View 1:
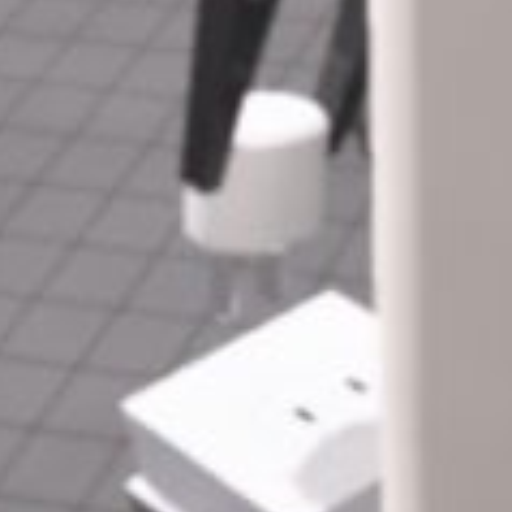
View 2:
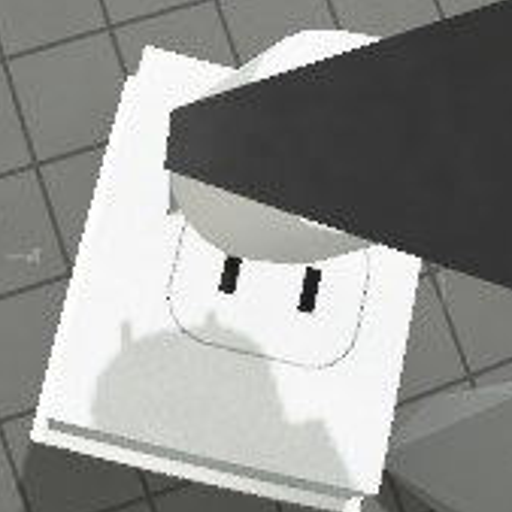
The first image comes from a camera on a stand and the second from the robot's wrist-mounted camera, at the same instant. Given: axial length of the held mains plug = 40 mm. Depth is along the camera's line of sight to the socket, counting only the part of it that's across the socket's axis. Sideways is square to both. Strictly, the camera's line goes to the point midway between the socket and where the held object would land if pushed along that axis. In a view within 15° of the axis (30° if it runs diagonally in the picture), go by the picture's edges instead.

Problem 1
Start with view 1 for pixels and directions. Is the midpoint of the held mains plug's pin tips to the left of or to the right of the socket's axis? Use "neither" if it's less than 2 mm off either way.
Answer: left
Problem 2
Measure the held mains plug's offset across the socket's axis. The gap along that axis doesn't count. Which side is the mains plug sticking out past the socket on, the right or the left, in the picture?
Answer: left
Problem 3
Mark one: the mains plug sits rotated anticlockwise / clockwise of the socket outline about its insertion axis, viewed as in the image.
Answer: anticlockwise
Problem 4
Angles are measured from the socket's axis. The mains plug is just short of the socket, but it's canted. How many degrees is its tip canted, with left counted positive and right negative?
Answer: +15°
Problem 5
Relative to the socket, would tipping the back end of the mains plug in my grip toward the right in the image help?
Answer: No
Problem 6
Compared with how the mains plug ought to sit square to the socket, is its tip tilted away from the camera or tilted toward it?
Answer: Toward it
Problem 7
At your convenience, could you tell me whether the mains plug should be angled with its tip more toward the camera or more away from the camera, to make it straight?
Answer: Away
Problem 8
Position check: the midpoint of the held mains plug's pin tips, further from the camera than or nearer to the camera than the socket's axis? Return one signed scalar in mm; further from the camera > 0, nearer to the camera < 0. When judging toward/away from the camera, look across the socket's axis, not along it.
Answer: -4.3
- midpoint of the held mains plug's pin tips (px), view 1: (245, 308)
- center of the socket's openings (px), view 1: (330, 400)
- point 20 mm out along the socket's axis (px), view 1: (312, 315)
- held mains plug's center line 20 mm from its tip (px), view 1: (253, 210)
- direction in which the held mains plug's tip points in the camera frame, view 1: [-0.12, 0.96, 0.26]
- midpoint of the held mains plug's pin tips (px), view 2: (216, 198)
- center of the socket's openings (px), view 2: (270, 280)
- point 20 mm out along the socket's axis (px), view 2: (295, 249)
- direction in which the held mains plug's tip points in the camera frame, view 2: [-0.47, 0.25, 0.85]
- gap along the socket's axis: 27.7 mm
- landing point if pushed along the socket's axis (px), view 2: (193, 249)
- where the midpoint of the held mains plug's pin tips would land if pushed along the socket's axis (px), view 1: (272, 426)
